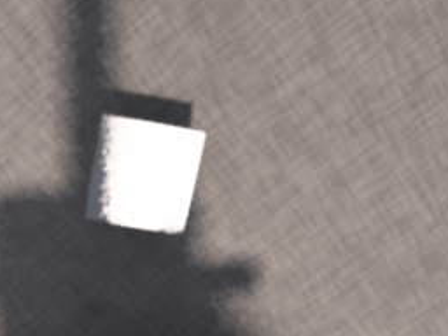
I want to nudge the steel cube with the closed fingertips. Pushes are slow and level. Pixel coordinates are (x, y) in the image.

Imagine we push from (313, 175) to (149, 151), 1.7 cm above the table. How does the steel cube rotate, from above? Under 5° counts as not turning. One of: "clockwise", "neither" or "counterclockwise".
counterclockwise
